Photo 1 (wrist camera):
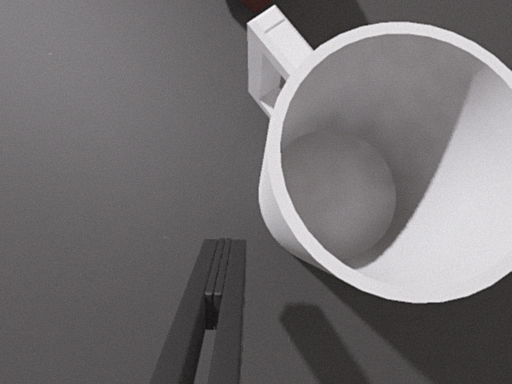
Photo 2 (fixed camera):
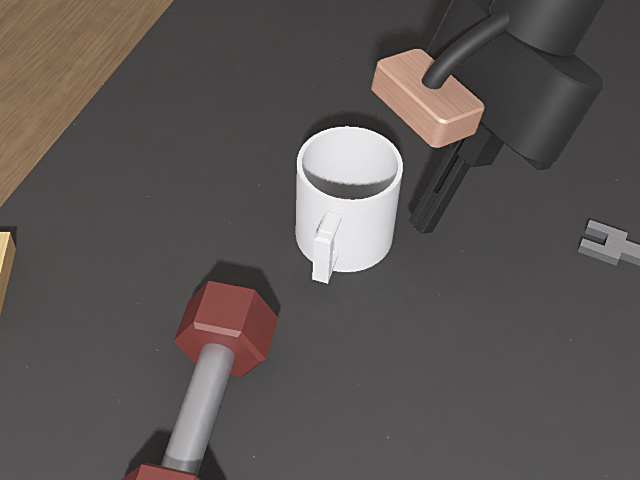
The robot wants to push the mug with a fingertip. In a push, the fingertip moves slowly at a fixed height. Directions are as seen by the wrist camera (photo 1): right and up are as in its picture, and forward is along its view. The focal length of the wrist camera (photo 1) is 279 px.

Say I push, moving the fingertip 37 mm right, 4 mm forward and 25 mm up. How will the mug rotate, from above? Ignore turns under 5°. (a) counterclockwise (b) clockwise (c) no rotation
c

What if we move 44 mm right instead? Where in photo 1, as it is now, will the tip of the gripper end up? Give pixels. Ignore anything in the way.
(336, 251)

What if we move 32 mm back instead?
(213, 276)

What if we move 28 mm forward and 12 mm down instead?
(231, 265)

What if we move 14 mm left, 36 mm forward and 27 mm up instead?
(205, 185)

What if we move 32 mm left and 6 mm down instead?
(145, 267)
